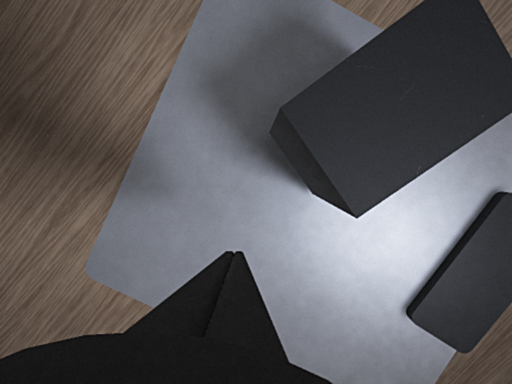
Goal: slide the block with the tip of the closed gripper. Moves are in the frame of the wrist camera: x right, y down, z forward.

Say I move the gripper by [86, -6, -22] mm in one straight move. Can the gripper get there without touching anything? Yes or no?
Yes

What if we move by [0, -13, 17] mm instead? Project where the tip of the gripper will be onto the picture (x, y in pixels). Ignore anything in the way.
[237, 231]

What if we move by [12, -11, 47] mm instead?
[257, 227]

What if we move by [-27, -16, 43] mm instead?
[201, 221]

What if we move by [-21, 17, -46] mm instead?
[160, 350]
